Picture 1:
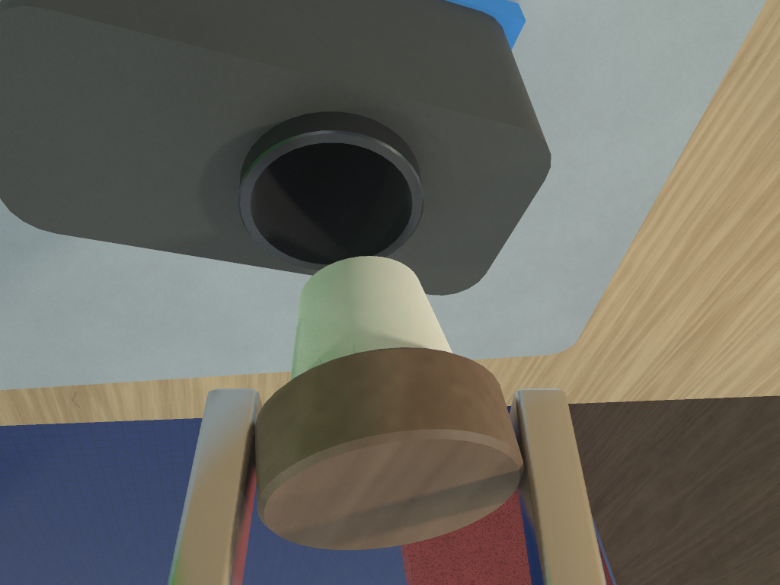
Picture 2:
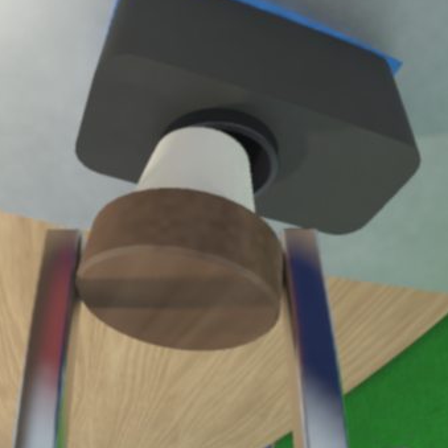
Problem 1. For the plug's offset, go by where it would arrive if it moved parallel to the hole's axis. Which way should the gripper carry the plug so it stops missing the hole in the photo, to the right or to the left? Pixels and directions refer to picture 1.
It should carry it to the left.

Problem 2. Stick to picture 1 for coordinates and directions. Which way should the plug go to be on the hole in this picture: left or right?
left

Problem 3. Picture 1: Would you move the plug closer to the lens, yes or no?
Yes

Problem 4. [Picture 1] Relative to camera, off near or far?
Far

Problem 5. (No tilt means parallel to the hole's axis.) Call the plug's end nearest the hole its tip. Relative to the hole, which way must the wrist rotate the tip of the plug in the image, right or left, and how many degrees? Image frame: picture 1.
Right, 4 degrees
